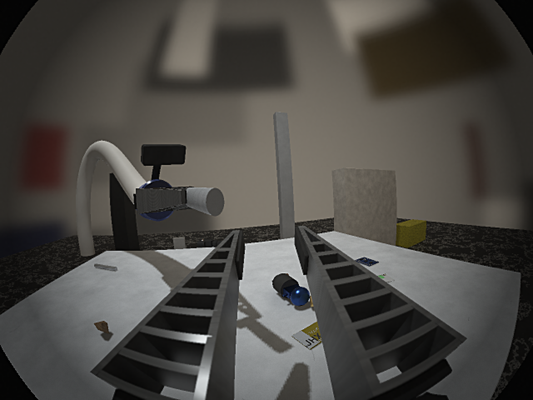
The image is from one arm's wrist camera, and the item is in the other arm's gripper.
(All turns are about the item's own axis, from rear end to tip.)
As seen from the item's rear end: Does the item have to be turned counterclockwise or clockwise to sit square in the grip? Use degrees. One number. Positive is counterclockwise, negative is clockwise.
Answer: 0
